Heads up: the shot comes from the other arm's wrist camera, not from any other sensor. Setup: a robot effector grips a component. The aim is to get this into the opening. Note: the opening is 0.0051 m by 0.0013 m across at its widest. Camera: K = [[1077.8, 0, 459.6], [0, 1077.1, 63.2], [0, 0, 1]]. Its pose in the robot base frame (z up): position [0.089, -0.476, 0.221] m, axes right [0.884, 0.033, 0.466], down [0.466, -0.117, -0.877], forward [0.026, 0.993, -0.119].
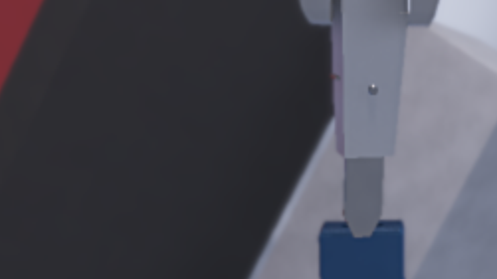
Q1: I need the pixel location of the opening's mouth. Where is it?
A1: [362, 225]
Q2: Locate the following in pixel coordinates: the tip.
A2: [361, 236]
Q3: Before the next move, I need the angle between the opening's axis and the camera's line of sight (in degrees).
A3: 75
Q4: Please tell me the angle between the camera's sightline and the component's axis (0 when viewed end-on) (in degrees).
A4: 73
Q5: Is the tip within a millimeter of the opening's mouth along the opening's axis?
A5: yes
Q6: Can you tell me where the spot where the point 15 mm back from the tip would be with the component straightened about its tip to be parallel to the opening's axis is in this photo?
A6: [358, 108]
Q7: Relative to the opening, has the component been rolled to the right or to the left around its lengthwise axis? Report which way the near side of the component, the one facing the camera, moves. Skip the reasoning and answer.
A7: right
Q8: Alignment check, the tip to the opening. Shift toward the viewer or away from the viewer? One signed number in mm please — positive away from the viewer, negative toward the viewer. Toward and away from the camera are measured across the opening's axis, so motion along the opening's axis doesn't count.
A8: 5
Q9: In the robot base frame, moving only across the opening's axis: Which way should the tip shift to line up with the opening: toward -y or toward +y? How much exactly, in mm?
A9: 5 mm +y
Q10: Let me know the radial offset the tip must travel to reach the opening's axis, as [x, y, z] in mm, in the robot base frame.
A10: [-0.6, 5.4, -0.3]
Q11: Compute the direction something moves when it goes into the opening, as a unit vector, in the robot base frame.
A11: [0.48, 0.00, -0.88]
